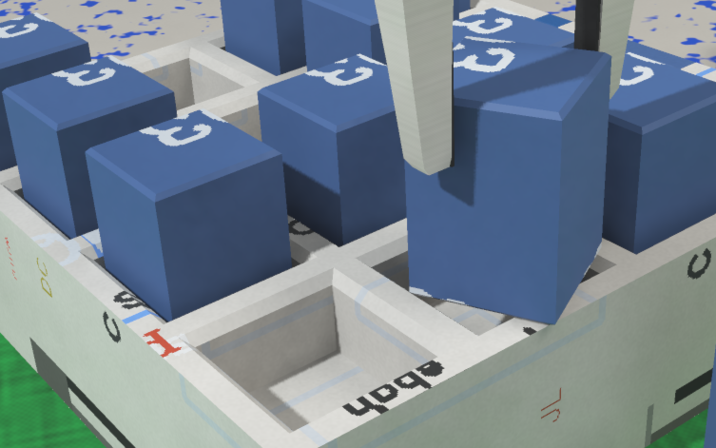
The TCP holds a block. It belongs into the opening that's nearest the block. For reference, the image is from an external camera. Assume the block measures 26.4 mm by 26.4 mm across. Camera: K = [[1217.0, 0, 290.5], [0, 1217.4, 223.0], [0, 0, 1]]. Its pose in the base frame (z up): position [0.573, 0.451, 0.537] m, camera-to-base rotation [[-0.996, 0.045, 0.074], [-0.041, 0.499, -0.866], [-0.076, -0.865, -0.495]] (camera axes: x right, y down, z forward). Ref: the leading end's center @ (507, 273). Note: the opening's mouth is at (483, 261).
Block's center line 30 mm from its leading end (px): (508, 122)
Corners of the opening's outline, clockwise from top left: (370, 258), (487, 205), (600, 264), (478, 326)
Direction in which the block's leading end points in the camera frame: [0.08, 0.86, 0.50]
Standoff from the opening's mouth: 0.3 mm
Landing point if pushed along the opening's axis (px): (507, 274)
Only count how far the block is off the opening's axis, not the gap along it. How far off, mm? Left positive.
-4.2 mm
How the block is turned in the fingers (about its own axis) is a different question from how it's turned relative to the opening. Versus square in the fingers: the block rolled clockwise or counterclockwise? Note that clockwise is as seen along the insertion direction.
Counterclockwise
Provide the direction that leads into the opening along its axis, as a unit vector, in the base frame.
[0.00, 0.00, -1.00]
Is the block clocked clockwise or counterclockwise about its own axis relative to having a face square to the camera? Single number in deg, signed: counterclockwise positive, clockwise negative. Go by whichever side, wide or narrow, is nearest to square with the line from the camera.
-20
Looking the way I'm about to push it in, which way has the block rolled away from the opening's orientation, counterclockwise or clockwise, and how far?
Counterclockwise, 26°.
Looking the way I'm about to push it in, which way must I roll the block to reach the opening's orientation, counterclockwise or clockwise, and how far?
Clockwise, 26°.
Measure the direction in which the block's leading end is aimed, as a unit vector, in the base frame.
[0.00, -0.01, -1.00]
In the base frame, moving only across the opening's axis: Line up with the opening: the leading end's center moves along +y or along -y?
-y
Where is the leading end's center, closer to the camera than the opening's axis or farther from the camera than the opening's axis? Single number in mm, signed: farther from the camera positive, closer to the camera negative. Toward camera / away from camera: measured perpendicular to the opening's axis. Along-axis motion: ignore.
-4.5
